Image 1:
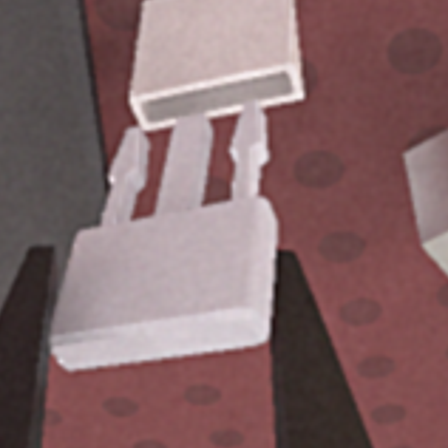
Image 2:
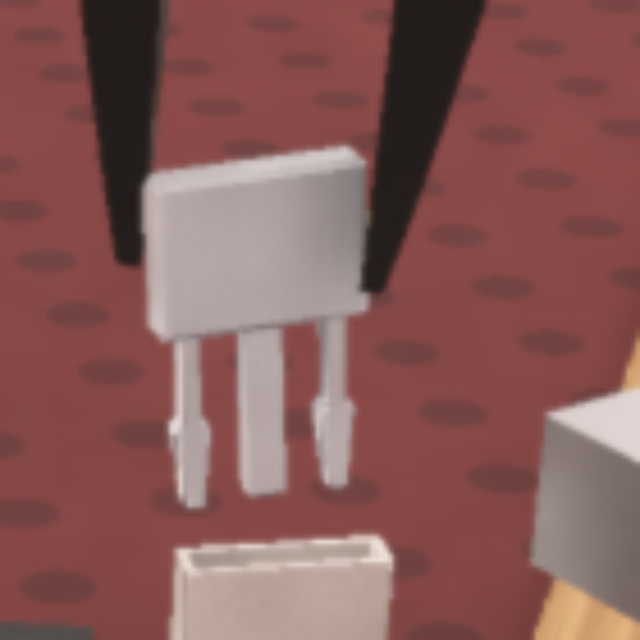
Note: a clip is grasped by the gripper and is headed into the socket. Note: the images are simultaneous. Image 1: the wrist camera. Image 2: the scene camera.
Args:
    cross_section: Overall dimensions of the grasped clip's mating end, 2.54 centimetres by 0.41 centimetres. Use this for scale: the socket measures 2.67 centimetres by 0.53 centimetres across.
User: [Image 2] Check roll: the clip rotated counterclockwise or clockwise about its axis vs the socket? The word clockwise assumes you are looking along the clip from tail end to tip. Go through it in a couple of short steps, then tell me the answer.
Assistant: Across its tip, its midline runs from (183, 503) to (343, 479)
Matched to the socket, that would run from (182, 501) to (344, 481)
So it's rolled about 4° counterclockwise
Answer: Counterclockwise

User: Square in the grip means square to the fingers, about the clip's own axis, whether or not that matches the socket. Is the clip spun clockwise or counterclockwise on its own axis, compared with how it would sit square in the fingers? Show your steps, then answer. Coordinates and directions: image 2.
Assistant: Across its tip, its midline runs from (183, 503) to (343, 479)
Square in the fingers, that would run from (180, 491) to (347, 491)
So it's rolled about 23° counterclockwise
Answer: Counterclockwise

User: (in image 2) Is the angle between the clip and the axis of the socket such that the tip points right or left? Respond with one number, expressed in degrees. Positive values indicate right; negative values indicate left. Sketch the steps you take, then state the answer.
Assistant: Tip at (263, 491)
30 mm back along its center line: (257, 284)
If it were straight, that would be at (275, 287)
The difference has a component of 18.2 px left
At about 7.53 px/mm, that's 18.2 / 7.53 = 2.4 mm
Its tail end leans asin(2.4 / 30) = 5° that way, so its tip points right
Answer: +5

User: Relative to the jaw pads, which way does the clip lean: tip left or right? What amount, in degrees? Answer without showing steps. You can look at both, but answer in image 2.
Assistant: Right, 7°

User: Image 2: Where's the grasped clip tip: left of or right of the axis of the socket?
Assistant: Left

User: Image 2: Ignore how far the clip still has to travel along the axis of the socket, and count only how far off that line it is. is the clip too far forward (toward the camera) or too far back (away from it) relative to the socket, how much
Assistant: too far back, 1.4 mm
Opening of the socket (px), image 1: (216, 97)
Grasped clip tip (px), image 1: (194, 123)
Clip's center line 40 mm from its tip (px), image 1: (159, 307)
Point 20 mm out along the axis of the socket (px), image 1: (214, 176)
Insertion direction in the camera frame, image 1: [0.06, -0.73, 0.68]
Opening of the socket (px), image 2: (283, 554)
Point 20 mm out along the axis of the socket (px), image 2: (292, 422)
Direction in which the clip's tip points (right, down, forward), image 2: [0.08, 0.90, 0.43]
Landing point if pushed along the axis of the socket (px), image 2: (260, 549)
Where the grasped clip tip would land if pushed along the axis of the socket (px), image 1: (196, 91)
